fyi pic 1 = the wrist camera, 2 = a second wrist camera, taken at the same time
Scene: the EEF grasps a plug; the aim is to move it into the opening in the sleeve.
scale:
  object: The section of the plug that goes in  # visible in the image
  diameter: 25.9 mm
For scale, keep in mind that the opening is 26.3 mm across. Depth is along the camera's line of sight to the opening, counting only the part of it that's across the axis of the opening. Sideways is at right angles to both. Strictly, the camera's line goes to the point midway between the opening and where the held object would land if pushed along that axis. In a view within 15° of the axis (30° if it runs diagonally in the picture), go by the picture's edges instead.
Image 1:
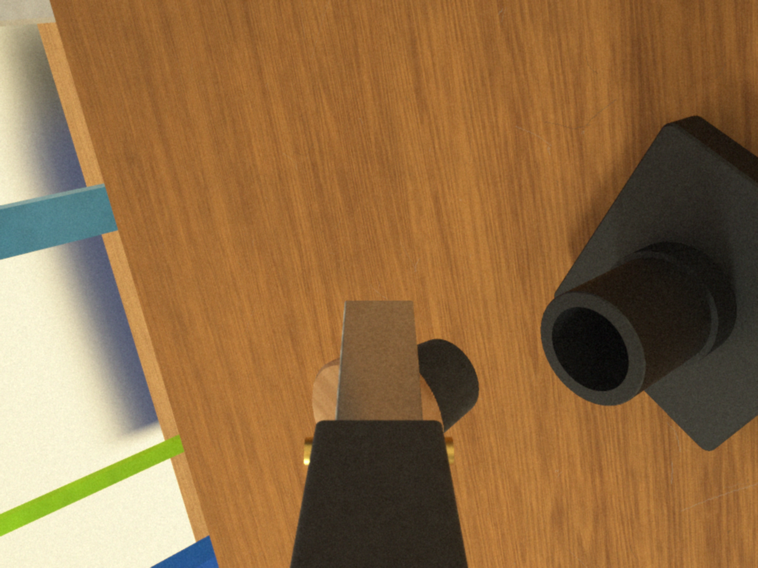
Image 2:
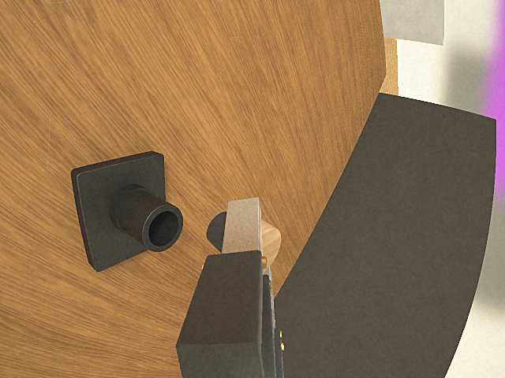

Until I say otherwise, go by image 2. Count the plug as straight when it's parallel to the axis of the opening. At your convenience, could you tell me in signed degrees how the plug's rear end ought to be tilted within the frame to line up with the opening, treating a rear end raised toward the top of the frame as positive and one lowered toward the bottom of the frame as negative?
+8.5°
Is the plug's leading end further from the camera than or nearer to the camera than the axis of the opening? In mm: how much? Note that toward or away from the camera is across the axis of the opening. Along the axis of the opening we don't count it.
further, 6 mm
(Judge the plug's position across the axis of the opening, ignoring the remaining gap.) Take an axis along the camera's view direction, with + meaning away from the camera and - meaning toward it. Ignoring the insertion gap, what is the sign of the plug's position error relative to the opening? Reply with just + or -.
+
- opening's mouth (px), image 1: (588, 349)
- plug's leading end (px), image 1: (446, 376)
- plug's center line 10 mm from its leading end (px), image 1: (423, 390)
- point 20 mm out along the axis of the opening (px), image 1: (543, 375)
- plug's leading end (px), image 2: (220, 227)
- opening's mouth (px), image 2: (164, 229)
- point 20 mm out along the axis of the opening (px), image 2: (182, 240)
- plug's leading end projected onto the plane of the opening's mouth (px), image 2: (181, 208)
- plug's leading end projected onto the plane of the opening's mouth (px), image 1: (535, 330)
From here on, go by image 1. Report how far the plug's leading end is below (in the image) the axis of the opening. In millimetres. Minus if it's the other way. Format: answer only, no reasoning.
-12
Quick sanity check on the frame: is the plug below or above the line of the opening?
Above
